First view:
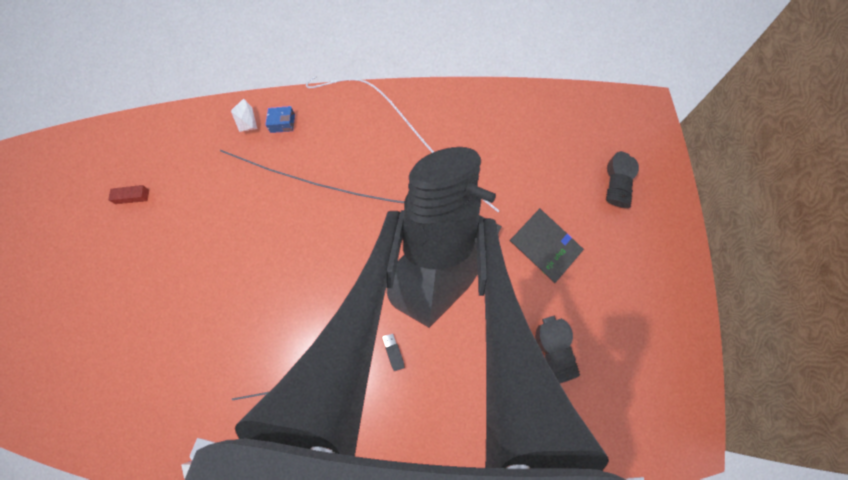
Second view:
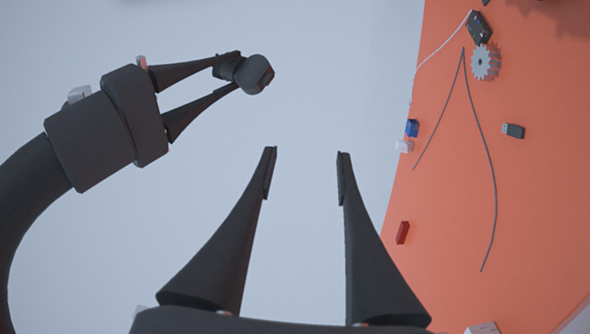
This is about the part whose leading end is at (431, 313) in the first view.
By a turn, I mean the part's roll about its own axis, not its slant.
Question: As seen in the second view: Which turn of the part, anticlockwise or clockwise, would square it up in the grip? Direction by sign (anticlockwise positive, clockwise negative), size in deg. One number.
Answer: -31.5
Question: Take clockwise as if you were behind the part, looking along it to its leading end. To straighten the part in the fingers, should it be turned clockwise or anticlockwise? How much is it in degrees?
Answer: Anticlockwise, 31.5°
